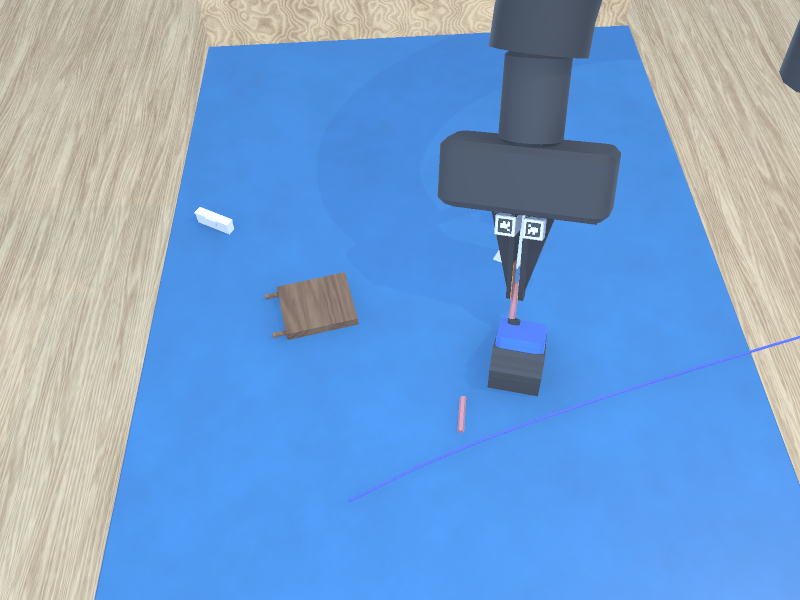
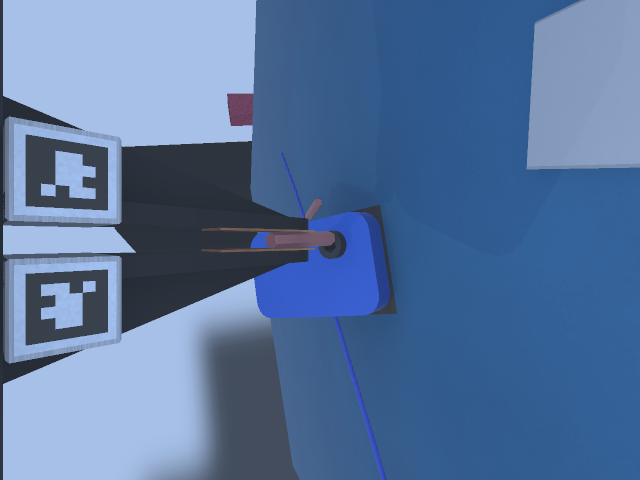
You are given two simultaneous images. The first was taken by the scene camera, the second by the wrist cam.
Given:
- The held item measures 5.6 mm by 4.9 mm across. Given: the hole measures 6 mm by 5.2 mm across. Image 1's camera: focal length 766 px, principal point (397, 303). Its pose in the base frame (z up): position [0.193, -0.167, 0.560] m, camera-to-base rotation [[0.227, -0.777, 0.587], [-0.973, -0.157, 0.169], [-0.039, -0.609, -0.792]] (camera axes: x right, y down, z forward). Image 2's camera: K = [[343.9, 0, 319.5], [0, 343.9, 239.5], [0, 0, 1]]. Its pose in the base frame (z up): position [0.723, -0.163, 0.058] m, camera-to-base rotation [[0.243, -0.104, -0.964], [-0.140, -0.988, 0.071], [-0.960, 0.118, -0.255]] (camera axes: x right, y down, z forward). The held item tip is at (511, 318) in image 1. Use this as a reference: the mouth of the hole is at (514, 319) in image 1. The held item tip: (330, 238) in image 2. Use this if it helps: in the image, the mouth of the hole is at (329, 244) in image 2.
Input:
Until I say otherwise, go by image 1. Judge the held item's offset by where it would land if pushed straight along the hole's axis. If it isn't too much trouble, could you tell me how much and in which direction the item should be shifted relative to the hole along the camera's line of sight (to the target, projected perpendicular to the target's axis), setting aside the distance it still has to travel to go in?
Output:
1.0 mm toward the camera
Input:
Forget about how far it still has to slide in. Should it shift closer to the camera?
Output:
Yes
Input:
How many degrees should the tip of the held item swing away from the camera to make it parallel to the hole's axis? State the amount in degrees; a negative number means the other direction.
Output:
0
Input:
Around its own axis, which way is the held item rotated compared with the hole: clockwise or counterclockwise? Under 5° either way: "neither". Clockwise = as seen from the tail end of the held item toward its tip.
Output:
neither
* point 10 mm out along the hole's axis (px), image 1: (516, 308)
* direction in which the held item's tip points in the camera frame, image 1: [-0.11, 0.96, 0.25]
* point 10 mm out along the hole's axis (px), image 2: (313, 245)
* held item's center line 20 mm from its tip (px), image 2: (296, 239)
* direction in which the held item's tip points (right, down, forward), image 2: [0.60, -0.03, 0.80]
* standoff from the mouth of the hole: 0.2 mm
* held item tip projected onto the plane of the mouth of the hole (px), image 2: (330, 238)
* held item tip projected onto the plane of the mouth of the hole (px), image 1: (511, 318)
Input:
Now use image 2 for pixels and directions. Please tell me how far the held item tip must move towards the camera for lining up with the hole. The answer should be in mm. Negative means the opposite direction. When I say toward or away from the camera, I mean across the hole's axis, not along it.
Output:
-0.6
